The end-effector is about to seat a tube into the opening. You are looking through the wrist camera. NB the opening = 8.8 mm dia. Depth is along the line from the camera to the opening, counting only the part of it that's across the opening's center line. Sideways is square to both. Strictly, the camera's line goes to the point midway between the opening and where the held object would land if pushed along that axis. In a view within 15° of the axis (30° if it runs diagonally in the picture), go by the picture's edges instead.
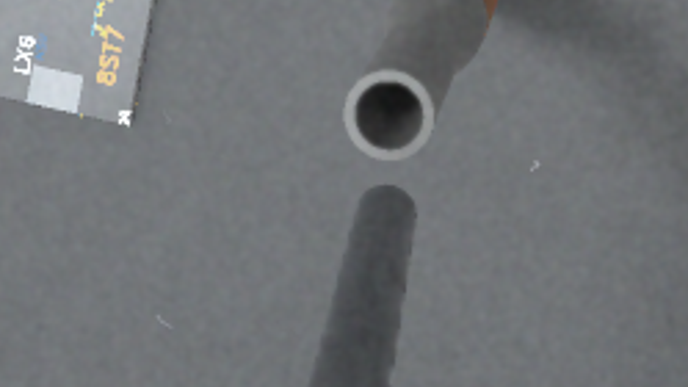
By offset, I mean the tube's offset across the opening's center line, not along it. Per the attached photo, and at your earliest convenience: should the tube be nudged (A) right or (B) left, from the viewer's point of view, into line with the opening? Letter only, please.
B

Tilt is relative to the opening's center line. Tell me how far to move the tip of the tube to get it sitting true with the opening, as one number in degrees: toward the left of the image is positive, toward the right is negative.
-4°

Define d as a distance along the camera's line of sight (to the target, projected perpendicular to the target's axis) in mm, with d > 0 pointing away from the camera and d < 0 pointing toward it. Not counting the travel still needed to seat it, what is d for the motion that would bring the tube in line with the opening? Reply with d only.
-9.2
